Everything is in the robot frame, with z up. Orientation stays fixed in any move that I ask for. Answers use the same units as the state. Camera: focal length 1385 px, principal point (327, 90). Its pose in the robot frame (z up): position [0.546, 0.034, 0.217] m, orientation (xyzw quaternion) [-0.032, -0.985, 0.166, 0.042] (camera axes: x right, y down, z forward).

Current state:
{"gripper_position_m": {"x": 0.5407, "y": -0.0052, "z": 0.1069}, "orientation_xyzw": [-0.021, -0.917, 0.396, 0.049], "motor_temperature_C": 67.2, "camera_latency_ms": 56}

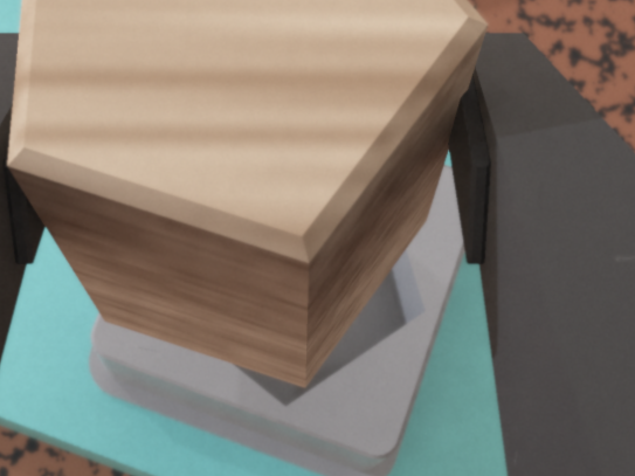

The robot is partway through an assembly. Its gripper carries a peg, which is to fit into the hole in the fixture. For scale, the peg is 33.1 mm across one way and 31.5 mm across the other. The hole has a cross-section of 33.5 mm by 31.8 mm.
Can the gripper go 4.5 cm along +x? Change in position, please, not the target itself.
{"x": 0.0450, "y": 0.0000, "z": 0.0000}
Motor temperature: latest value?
67.2 C
